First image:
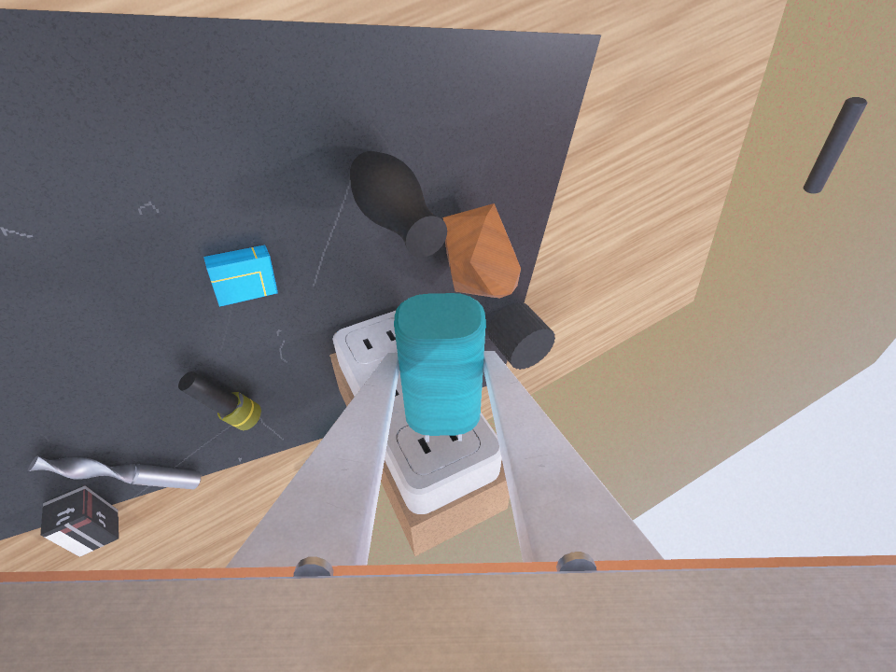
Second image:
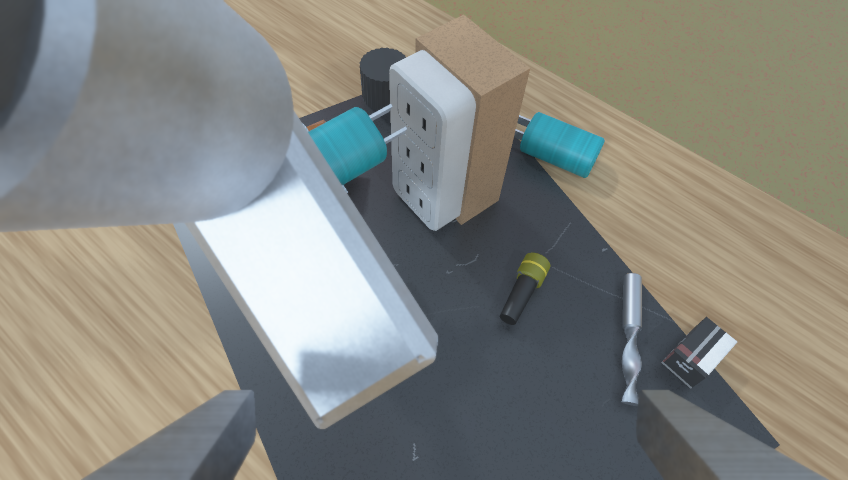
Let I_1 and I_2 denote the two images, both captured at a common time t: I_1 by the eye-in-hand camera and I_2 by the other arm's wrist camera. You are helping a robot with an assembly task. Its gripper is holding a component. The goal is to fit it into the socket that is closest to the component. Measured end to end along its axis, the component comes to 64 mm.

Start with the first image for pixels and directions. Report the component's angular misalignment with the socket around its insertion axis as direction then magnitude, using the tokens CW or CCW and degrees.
CW 26
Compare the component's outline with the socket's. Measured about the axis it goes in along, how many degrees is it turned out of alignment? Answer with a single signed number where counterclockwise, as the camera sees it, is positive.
-26 degrees
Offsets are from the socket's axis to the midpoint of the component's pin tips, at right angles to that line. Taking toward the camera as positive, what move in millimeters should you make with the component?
-5.3 mm
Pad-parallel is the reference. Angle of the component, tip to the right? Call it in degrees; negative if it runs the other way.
+1
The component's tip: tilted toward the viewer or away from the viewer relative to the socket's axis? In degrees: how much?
Toward, 1°
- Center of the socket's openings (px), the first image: (438, 439)
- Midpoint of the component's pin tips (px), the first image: (443, 435)
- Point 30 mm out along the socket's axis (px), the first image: (436, 395)
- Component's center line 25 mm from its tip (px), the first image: (442, 395)
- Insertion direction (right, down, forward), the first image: [0.02, 0.70, 0.71]
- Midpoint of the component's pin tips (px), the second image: (398, 118)
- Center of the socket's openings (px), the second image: (416, 116)
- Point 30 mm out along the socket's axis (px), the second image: (366, 144)
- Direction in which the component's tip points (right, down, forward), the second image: [0.79, -0.52, 0.33]
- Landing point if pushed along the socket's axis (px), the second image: (416, 108)
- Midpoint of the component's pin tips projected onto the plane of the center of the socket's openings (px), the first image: (443, 450)
